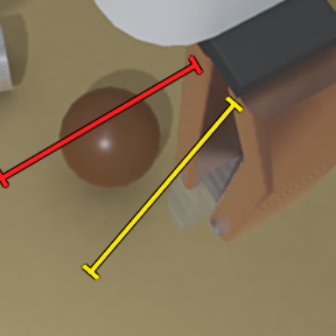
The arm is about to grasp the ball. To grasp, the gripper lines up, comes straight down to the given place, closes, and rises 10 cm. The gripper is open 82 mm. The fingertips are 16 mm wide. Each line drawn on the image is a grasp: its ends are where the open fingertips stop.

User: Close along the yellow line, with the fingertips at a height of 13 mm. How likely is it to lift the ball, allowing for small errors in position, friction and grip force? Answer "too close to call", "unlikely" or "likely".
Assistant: unlikely
